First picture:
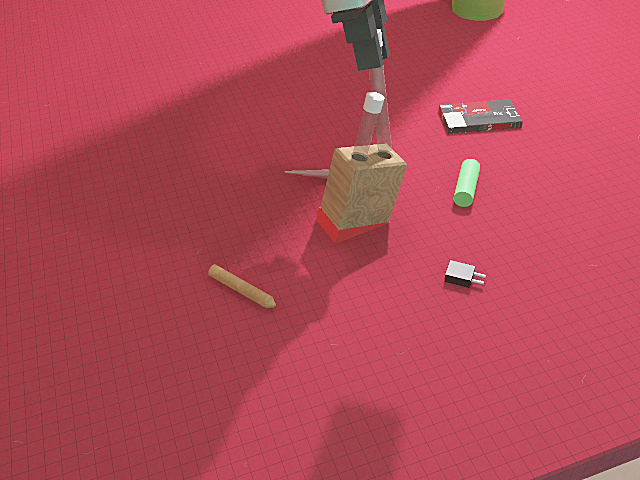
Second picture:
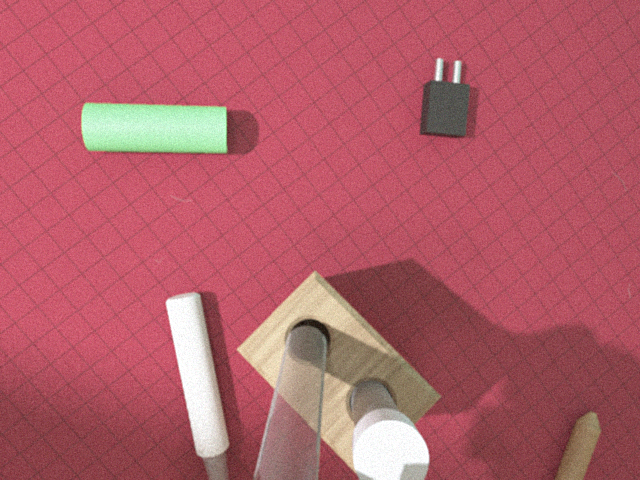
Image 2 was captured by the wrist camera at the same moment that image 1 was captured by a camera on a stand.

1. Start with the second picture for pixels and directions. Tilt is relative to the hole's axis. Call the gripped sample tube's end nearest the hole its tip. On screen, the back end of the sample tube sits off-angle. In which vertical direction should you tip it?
Up
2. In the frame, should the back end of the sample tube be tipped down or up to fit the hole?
up
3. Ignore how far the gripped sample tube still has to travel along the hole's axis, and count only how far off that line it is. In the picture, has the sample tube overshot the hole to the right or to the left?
It has overshot to the left.
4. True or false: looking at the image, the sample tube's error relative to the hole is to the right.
False
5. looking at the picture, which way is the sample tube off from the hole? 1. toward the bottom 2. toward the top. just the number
1
